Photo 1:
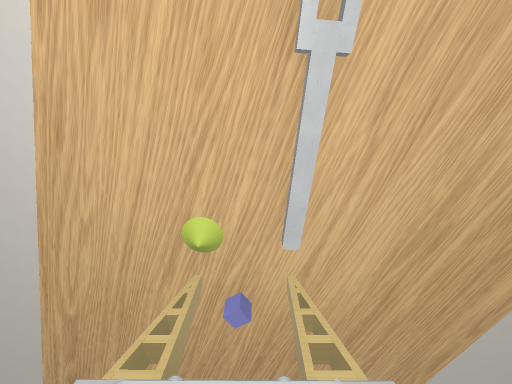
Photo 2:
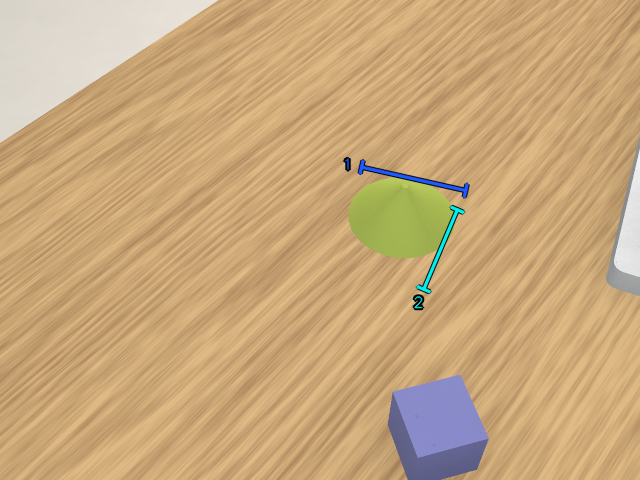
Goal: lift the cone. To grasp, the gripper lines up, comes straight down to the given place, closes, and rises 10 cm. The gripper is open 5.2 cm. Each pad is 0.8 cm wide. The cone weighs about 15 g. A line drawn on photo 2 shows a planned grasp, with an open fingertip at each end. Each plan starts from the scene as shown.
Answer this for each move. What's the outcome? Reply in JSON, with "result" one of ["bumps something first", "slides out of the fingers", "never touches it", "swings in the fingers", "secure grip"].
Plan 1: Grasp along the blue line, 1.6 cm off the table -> {"result": "slides out of the fingers"}
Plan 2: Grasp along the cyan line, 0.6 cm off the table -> {"result": "never touches it"}
